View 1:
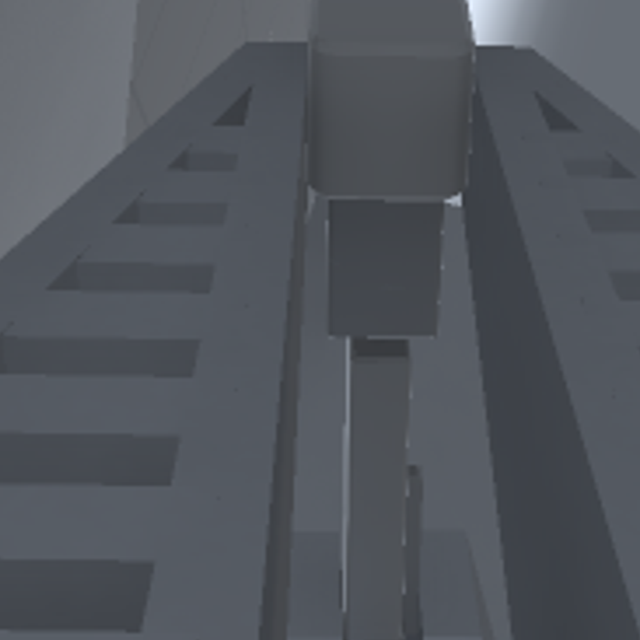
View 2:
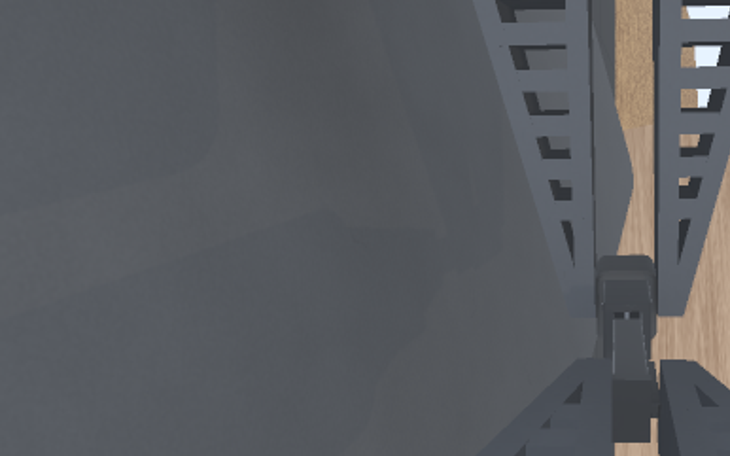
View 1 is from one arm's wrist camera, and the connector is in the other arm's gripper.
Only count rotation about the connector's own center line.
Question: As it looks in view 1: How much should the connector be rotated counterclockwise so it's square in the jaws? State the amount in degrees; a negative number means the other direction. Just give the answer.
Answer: 0
